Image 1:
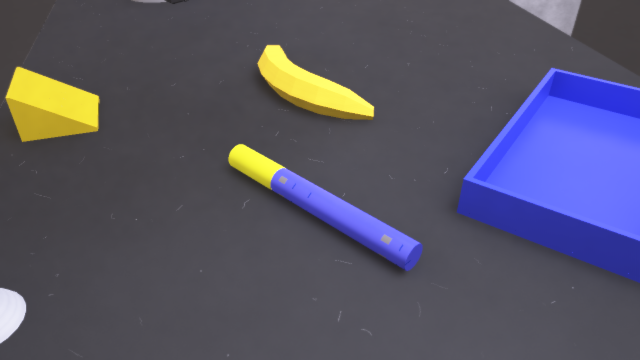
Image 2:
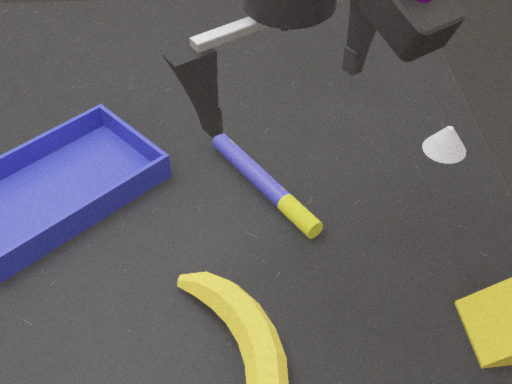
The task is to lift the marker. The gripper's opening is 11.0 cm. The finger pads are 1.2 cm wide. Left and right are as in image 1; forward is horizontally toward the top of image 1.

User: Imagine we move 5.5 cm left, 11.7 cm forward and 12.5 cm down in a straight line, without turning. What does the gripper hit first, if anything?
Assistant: The banana
